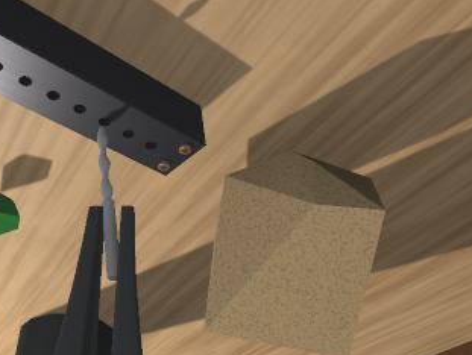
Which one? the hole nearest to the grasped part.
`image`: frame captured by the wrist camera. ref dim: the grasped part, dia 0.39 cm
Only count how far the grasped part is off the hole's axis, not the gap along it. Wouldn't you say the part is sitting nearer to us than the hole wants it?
No
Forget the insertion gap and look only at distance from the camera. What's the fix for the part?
Move it toward the camera.
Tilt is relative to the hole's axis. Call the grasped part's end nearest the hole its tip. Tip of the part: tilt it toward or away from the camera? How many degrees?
Away, 2°
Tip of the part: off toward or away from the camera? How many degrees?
Toward, 2°
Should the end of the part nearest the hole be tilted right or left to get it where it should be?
right
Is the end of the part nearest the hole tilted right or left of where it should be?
left
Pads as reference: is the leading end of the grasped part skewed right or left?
left
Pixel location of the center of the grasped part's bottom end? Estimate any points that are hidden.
(101, 129)
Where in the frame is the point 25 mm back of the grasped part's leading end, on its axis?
(107, 193)
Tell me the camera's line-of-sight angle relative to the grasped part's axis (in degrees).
50
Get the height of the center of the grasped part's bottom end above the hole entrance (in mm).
2.3
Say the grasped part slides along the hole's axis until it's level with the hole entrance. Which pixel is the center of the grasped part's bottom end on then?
(102, 125)
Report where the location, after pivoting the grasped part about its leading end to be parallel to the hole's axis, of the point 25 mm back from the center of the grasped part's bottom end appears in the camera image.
(95, 191)
